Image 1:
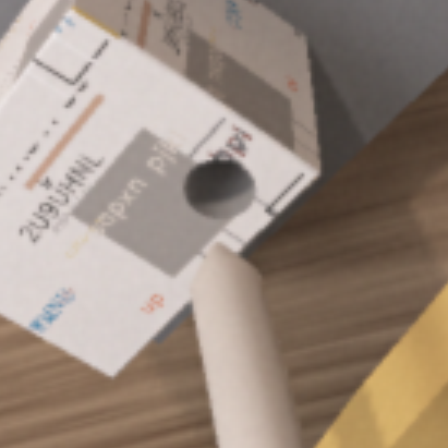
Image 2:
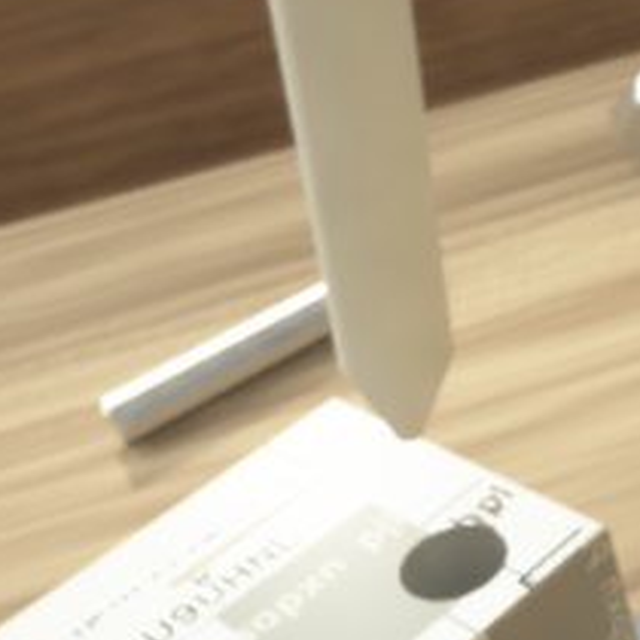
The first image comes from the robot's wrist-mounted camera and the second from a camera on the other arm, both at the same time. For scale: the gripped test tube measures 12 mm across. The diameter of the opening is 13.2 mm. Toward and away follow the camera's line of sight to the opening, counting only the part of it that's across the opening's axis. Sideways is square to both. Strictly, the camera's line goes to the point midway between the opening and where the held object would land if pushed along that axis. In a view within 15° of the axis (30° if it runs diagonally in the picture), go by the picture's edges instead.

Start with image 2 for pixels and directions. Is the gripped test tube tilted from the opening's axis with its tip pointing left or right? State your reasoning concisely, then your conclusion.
Tip at (409, 433)
30 mm back along its center line: (371, 196)
If it were straight, that would be at (324, 195)
The difference has a component of 43.8 px right
At about 10.49 px/mm, that's 43.8 / 10.49 = 4.2 mm
Its back end leans asin(4.2 / 30) = 8° that way, so its tip points left
Final answer: left
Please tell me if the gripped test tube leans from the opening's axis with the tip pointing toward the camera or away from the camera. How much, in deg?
4° away
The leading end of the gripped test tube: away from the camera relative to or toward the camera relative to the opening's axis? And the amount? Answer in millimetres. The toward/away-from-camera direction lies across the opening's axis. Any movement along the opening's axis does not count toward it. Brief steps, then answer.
Image 2: tip at (409, 433), opening at (454, 561)
Image 1: tip at (217, 249), opening at (219, 189)
Let g be the gap along the axis, d the offset away from image 2's camera, and s the offset to the right in image 2
s ≈ 0.0 mm
In image 2 it looks 15.0 mm out along the axis: 0.77 g + 0.64 d = 15.0
In image 1 it looks 10.2 mm out along the axis: 0.54 g - 0.77 d - 0.35 s = 10.2
Solving: g = 19.3 mm, d = 0.3 mm
Final answer: 0.3 mm away
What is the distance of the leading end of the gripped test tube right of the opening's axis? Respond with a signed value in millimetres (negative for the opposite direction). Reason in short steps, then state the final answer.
Tip at (409, 433), opening at (454, 561)
Gap along the axis ≈ 19.4 mm
Pushed straight in, it lands at (454, 560)
Its miss has a component of 0.3 px right
Scale that way ≈ 8.64 px/mm
Offset = 0.3 / 8.64 = 0.0 mm
Final answer: 0.0
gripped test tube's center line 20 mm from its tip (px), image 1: (235, 324)
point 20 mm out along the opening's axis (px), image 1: (217, 252)
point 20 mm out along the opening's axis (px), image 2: (407, 430)
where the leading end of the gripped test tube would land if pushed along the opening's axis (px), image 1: (219, 188)
